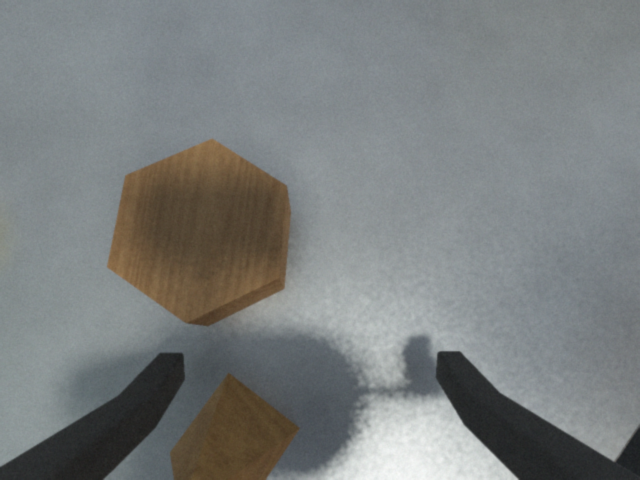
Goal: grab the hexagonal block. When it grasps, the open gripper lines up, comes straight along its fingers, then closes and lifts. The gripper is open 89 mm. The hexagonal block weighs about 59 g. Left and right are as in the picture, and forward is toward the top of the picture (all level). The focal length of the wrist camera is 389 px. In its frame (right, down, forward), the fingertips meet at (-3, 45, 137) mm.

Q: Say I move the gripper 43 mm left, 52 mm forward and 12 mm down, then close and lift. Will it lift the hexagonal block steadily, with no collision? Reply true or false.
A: true

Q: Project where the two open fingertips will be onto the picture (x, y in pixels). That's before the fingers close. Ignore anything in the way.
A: (98, 232) and (314, 232)

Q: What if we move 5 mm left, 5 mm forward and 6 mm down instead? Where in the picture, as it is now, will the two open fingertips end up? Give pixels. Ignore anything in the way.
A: (177, 350) and (416, 349)
